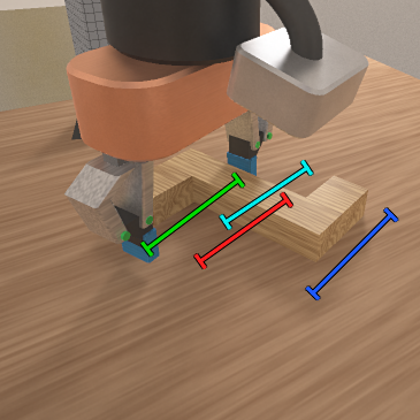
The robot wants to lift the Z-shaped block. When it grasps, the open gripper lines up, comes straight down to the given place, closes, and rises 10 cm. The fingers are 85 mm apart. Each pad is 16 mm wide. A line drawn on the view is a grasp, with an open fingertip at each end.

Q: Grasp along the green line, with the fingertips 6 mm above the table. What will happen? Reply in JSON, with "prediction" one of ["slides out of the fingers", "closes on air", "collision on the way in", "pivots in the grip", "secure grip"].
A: {"prediction": "secure grip"}
